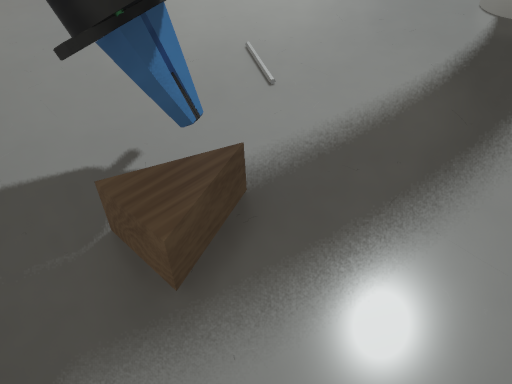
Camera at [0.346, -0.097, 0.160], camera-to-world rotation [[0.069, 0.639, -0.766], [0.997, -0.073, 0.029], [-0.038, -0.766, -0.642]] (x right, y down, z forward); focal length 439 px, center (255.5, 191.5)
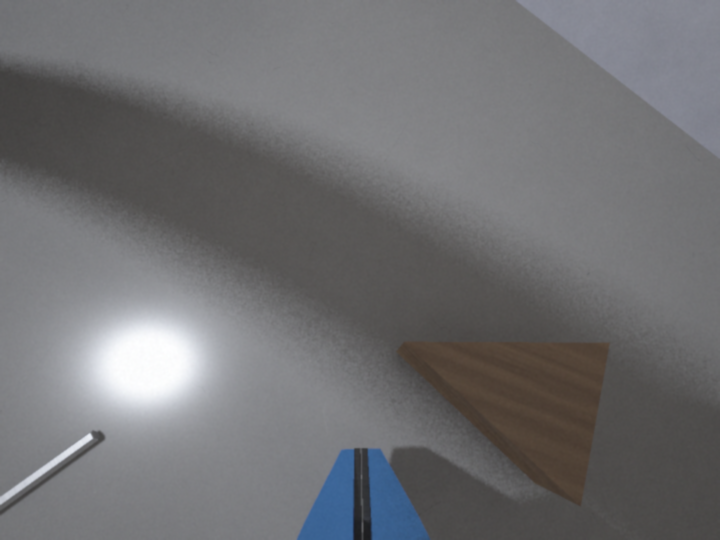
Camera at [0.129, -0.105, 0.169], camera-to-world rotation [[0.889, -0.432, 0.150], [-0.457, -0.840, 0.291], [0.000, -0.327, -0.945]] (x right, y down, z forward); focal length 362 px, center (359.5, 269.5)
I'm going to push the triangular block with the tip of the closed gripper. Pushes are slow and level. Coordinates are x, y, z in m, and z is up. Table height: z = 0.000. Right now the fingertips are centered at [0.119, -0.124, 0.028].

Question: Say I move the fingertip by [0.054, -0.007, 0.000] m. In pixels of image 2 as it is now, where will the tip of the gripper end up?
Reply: [502, 404]

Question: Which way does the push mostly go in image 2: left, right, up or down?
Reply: right

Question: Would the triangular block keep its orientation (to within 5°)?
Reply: Yes

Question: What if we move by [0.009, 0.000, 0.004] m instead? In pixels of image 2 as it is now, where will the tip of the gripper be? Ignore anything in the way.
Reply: [385, 448]

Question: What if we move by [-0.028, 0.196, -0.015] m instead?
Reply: [145, 117]

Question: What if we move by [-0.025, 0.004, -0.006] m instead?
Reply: [293, 480]

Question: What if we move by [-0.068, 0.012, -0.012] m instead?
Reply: [176, 516]

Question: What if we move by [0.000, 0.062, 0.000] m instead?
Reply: [289, 304]
